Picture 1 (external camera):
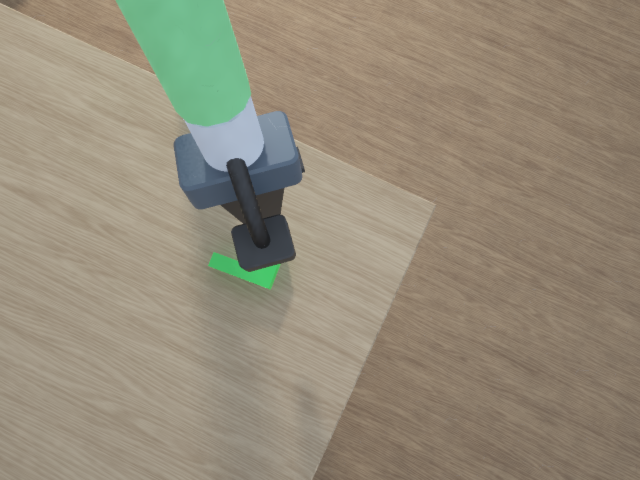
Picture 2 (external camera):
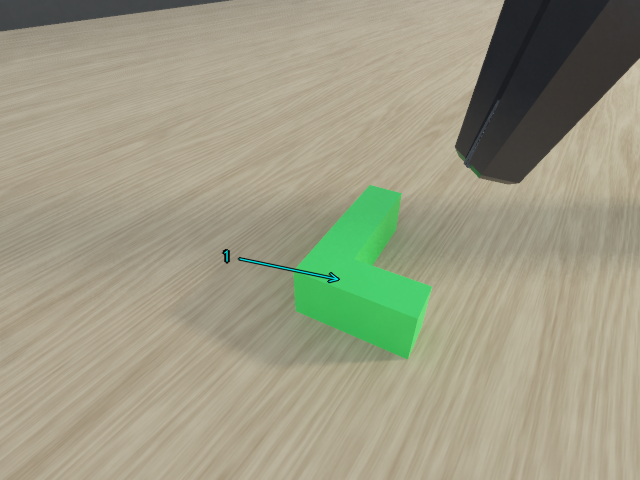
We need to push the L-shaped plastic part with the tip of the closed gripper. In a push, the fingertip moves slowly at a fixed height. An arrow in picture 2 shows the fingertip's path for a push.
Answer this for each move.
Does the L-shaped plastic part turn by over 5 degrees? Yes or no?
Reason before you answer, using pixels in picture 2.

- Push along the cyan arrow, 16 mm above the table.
Center of mass: [360, 262]
Path: [239, 258] to [337, 279]
Looking along the push, its line passes 17 mm right of the center of mass.
Pushing on the right turns it counterclockwise.
Answer: Yes
